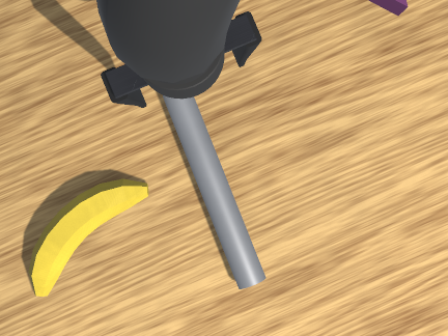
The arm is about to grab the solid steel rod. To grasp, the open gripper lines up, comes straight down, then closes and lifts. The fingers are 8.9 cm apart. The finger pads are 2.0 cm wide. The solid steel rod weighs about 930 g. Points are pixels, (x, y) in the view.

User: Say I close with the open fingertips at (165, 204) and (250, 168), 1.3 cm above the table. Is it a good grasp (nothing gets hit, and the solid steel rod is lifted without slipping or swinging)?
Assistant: Yes
